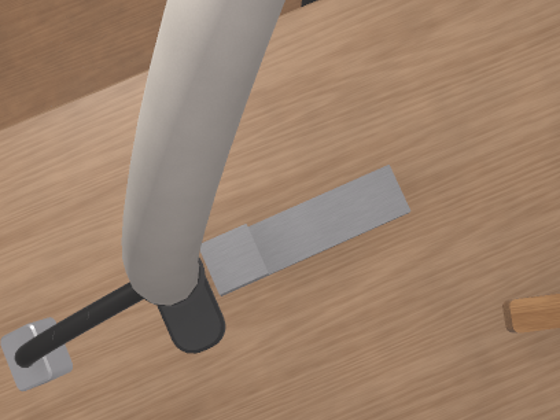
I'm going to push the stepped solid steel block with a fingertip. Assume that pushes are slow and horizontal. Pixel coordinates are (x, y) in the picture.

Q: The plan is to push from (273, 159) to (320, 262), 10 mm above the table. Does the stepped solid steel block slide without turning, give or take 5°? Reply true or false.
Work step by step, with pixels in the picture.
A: In the picture, it goes mostly down.
The center of mass is at (280, 240).
The push's line passes right of the center of mass.
Pushing down, right of the center of mass, turns it clockwise.
Answer: false
